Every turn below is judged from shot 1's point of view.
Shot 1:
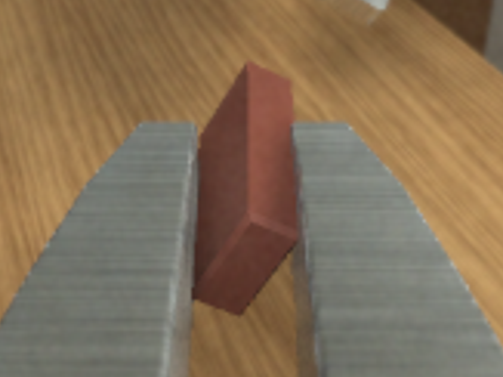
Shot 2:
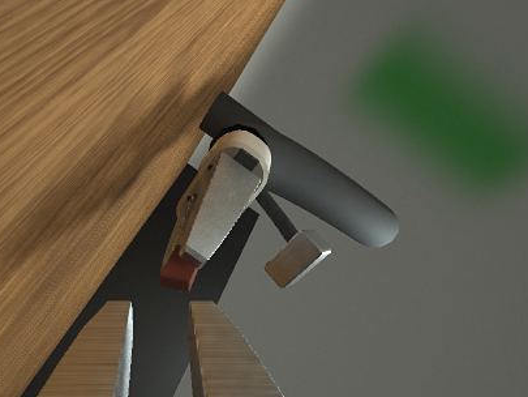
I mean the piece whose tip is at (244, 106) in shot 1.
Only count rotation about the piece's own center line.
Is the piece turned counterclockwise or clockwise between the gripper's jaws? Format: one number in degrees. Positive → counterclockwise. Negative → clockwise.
-28
